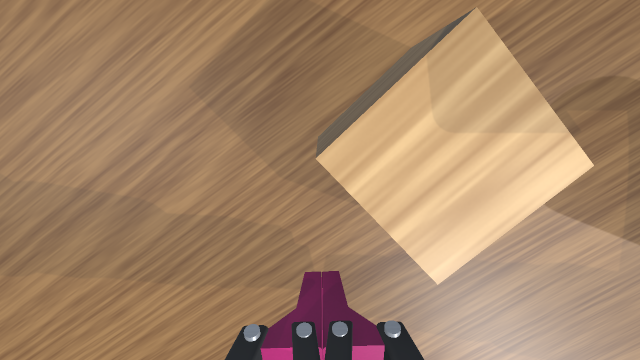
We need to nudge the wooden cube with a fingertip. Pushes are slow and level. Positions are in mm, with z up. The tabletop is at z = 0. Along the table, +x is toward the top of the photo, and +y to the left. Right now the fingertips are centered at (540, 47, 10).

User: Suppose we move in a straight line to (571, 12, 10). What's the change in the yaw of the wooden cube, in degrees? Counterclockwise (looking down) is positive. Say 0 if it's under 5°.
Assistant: 29

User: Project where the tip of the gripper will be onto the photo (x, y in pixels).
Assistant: (420, 213)

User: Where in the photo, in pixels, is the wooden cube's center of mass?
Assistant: (422, 147)

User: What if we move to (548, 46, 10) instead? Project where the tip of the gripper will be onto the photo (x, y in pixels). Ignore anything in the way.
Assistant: (325, 270)

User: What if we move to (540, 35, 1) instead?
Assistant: (351, 277)

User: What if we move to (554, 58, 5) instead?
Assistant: (294, 250)
